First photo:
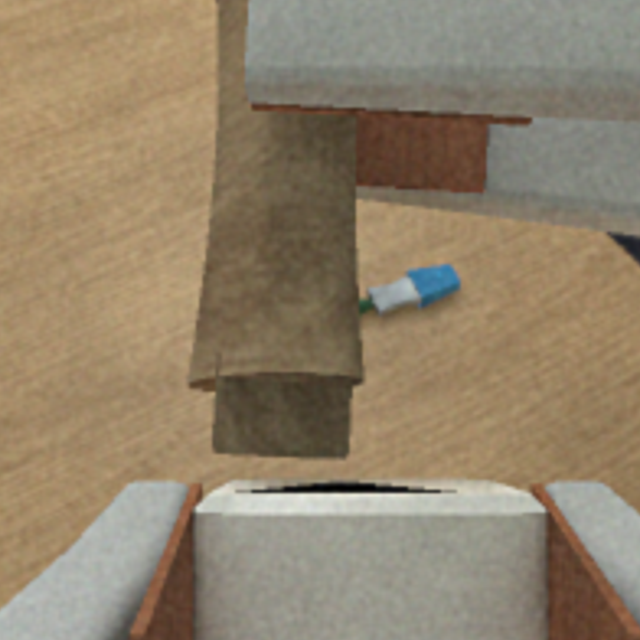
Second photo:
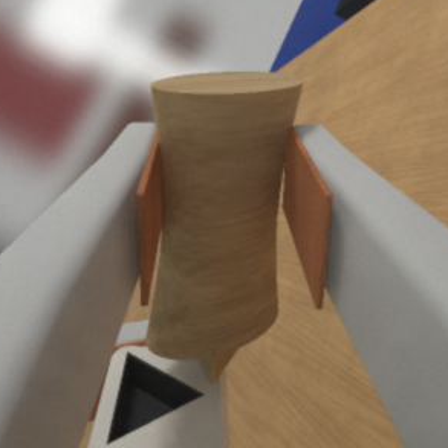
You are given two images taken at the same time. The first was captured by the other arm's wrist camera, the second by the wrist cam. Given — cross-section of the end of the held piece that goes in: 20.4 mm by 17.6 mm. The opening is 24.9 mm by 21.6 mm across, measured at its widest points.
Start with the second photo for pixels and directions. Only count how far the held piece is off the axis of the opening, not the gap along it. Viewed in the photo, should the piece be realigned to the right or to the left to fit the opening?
Left
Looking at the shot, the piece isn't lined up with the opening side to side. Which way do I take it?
Left
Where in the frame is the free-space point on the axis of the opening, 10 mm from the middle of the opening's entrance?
(146, 361)
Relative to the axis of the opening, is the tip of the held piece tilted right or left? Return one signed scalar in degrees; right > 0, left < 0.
-2
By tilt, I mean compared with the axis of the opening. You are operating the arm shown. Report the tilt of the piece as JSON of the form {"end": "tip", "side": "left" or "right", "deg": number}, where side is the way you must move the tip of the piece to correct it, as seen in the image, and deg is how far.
{"end": "tip", "side": "right", "deg": 2}
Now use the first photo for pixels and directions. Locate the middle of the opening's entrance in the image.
(345, 488)
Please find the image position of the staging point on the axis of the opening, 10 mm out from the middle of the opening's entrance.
(345, 405)
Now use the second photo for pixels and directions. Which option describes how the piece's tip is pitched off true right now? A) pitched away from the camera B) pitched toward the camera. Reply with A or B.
A
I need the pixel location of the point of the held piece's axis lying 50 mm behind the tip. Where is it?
(224, 194)
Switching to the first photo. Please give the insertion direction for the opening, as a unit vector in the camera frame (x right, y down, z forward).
[0.00, 1.00, -0.05]
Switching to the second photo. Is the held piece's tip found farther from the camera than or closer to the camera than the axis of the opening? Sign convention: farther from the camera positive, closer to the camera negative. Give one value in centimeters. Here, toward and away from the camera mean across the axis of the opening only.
1.0
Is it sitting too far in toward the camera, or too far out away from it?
Too far out away from it
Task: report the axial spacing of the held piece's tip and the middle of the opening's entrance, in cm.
0.3 cm
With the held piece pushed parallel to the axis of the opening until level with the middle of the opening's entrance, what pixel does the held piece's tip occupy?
(213, 360)
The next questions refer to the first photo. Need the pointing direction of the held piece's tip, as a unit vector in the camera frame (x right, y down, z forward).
[-0.05, 0.99, -0.10]
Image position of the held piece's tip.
(265, 456)
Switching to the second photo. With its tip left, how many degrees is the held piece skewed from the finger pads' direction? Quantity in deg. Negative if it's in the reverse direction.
3
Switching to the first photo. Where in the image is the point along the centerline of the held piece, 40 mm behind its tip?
(280, 180)
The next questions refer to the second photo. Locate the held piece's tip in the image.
(213, 350)
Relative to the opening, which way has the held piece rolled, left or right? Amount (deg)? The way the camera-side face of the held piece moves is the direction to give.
right, 27°
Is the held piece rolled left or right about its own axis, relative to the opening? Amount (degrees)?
right, 27°
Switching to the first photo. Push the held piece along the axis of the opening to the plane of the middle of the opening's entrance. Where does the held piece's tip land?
(265, 479)
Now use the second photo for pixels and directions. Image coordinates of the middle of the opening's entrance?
(146, 393)
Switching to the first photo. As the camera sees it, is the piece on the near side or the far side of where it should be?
the far side
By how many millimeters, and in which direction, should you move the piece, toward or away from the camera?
18 mm toward the camera
